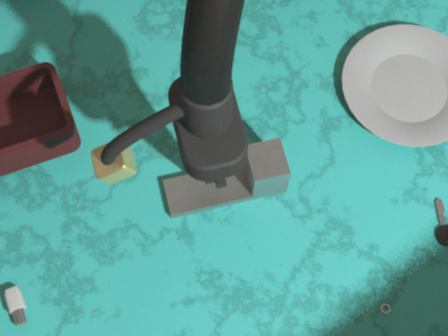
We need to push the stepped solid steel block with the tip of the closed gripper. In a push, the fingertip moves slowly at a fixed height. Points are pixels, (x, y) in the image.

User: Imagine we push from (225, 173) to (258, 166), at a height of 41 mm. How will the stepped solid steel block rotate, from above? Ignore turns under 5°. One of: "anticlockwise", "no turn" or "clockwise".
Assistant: no turn
